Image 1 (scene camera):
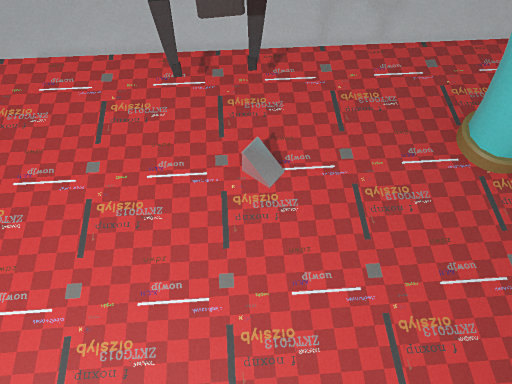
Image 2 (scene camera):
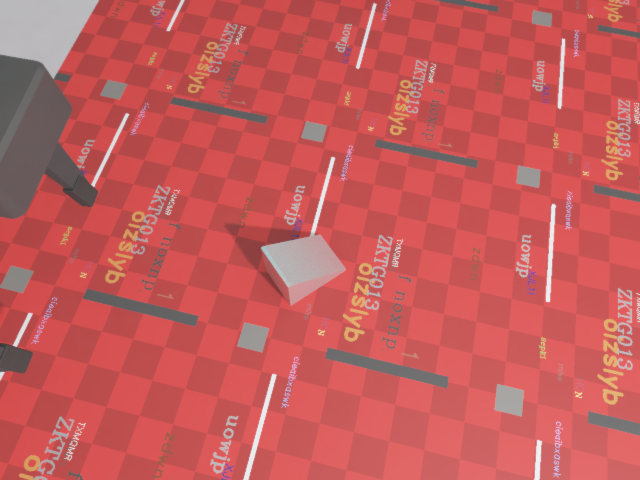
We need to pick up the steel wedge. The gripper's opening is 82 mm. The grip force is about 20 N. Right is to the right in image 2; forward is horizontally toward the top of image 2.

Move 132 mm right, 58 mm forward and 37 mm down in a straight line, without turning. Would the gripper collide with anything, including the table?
Yes
